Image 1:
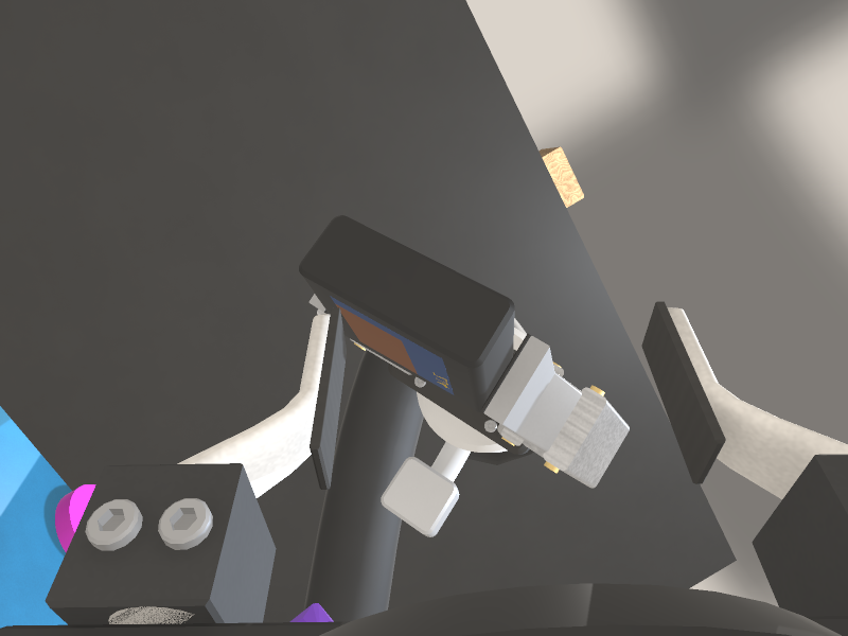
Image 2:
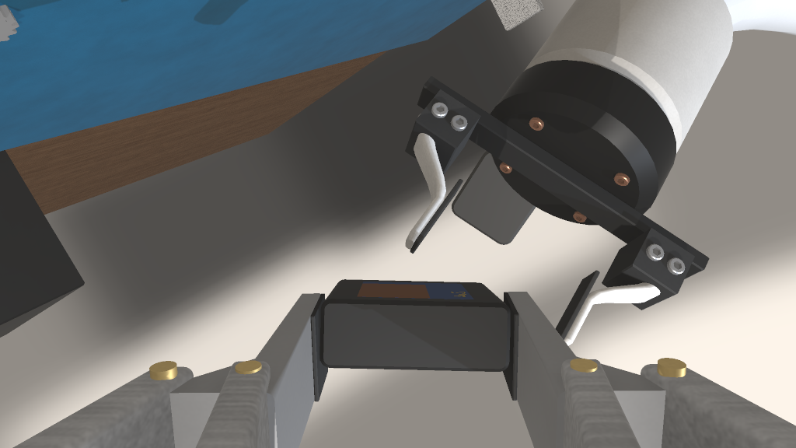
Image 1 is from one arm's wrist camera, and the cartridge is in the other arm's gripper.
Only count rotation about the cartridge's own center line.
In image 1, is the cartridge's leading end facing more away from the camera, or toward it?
Toward
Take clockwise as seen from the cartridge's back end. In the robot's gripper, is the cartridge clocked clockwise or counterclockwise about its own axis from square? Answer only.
Clockwise
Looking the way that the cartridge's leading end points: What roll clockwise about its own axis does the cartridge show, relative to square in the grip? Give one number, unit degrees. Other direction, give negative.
2
